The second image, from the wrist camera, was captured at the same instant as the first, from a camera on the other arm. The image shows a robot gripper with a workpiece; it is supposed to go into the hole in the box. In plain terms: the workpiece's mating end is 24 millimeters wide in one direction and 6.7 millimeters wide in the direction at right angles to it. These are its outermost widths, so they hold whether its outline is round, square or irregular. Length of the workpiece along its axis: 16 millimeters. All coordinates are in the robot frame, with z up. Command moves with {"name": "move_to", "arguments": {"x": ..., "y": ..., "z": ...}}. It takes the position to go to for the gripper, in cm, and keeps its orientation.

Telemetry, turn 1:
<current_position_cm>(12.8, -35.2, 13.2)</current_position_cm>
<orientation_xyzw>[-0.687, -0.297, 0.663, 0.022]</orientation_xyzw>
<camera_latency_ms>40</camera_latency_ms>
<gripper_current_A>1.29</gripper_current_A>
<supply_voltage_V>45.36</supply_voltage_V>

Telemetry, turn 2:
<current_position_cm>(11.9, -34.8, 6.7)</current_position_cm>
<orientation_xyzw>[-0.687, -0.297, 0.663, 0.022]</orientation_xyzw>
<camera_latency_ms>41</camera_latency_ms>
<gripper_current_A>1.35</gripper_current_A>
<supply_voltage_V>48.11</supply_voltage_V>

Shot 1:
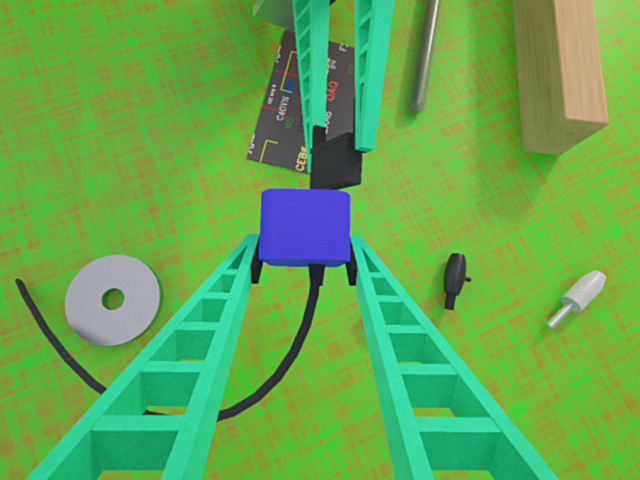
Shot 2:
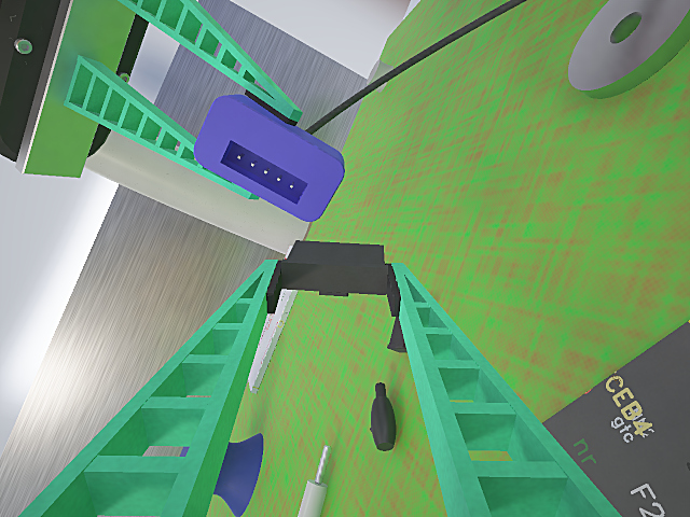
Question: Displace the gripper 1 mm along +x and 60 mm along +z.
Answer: {"name": "move_to", "arguments": {"x": 12.0, "y": -34.8, "z": 12.7}}

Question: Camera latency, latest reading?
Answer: 41 ms

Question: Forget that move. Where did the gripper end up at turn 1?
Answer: (12.8, -35.2, 13.2)
